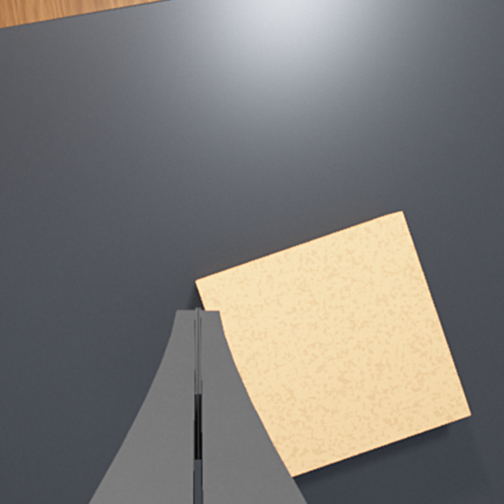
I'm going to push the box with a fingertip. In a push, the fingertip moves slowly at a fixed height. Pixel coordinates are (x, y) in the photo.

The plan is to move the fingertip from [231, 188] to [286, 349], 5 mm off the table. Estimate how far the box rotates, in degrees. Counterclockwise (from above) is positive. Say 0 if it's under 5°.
27
